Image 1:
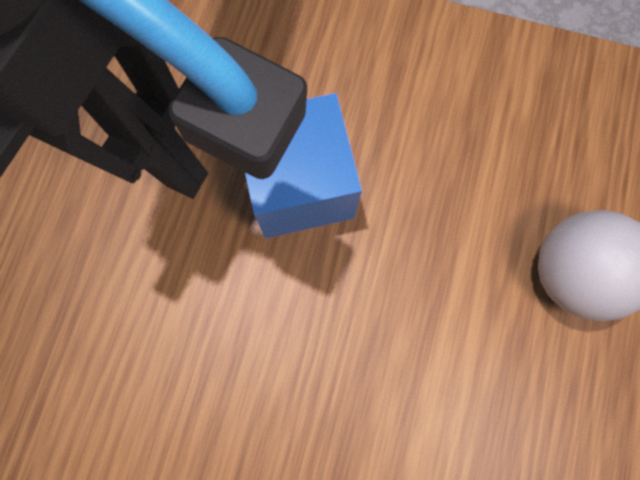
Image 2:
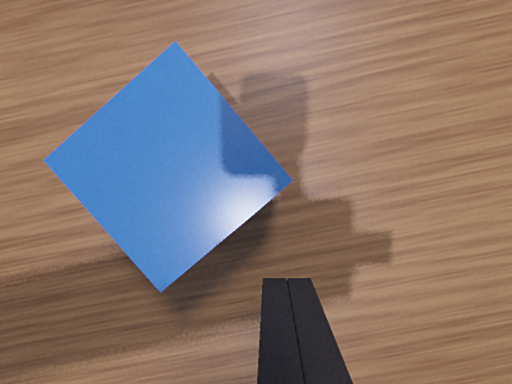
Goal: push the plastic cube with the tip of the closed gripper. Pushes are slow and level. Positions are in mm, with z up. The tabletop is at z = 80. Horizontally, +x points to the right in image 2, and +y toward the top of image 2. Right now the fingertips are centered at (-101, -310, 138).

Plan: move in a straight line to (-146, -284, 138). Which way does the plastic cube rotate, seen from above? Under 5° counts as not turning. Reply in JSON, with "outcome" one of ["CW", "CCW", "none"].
{"outcome": "CW"}
